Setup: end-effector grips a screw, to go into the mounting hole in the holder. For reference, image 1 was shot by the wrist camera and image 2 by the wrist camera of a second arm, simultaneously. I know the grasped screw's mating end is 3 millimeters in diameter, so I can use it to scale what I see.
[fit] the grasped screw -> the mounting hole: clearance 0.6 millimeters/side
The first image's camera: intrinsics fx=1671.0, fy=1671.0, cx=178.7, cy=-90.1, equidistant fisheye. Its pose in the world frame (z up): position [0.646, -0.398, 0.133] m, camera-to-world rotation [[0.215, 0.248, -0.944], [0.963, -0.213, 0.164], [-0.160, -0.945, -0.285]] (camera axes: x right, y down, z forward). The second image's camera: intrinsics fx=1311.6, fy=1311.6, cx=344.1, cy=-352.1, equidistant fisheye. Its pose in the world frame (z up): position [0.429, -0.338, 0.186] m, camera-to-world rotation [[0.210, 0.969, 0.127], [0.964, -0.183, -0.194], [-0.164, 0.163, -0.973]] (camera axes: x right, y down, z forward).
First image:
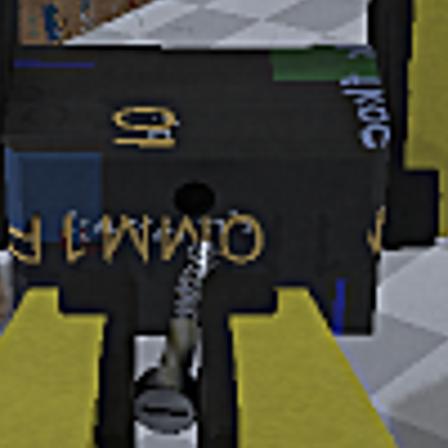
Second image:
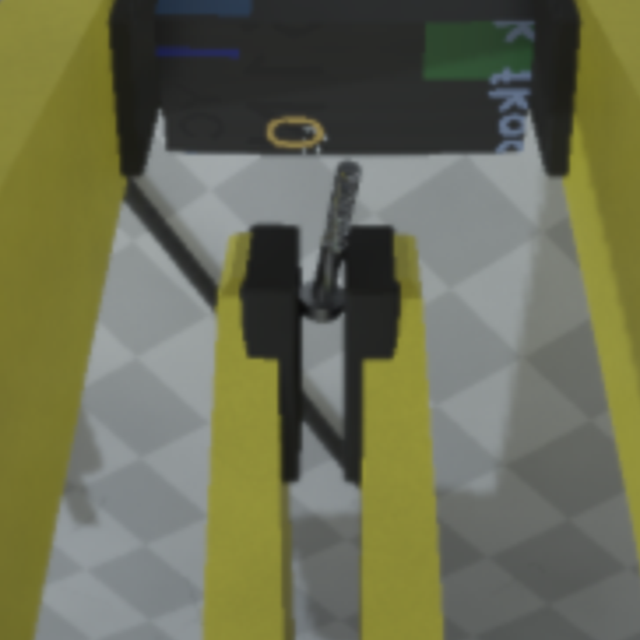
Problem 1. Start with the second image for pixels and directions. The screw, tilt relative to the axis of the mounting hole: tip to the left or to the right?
Right
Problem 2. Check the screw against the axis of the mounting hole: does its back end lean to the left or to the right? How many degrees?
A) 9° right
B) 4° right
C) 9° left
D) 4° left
C
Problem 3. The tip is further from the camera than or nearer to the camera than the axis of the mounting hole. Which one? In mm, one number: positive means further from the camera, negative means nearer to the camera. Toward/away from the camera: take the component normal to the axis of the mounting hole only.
1.2
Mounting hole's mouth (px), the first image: (194, 199)
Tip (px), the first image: (203, 252)
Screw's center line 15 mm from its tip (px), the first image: (180, 347)
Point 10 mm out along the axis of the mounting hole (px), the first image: (195, 260)
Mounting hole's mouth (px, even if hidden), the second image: (342, 128)
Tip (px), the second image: (349, 167)
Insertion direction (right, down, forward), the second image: [0.00, -0.95, -0.32]
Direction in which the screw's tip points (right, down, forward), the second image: [0.16, -0.95, -0.28]
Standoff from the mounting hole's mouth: 7.0 mm
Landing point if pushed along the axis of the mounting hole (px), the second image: (349, 121)
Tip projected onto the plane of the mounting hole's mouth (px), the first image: (202, 209)
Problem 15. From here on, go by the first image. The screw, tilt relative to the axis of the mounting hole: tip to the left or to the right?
Right
